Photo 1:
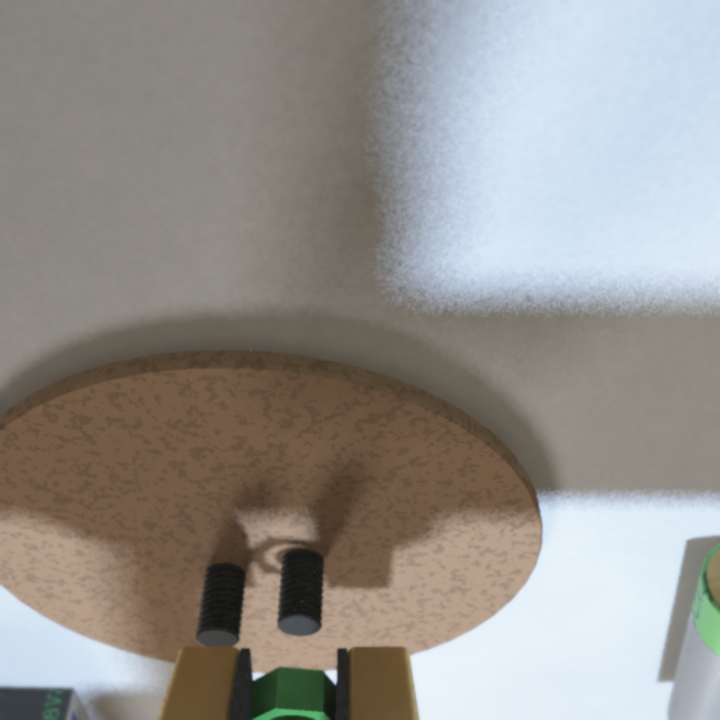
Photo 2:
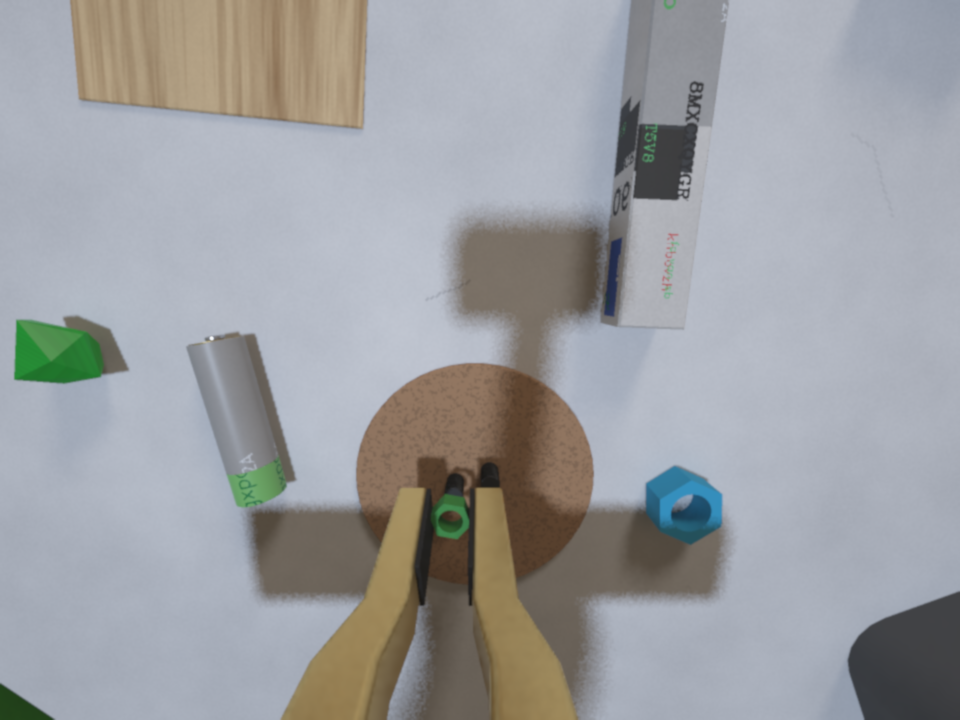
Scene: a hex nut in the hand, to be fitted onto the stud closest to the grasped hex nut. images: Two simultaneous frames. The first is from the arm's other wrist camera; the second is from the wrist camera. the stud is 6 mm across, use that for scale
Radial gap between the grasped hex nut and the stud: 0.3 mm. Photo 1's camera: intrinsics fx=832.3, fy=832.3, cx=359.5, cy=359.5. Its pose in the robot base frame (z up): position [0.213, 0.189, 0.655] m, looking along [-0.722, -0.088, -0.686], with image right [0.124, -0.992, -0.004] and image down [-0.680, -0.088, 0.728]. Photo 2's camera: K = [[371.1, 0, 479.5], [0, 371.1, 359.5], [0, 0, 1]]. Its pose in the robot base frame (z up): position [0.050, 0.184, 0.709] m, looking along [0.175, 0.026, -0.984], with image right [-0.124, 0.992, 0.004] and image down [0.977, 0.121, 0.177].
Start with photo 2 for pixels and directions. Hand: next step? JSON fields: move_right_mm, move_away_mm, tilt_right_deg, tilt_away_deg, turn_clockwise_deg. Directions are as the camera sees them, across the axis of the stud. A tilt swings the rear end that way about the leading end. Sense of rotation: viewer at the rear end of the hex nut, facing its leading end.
{"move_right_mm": 0.0, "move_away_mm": 0.2, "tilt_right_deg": 0, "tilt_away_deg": 0, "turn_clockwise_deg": 0}
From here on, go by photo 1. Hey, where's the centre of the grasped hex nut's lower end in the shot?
(295, 683)
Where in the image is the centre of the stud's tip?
(299, 627)
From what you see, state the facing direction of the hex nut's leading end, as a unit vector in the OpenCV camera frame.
[0.00, -0.72, 0.69]
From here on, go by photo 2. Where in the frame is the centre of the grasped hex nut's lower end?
(451, 510)
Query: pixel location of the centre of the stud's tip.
(453, 497)
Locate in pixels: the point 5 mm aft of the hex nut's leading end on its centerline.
(450, 521)
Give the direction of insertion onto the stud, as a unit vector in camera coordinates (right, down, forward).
[0.00, -0.18, 0.98]
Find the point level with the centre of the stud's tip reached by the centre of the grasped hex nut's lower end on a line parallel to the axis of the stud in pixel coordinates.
(453, 496)
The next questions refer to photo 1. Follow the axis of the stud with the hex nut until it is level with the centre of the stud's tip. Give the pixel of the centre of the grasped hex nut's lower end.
(299, 627)
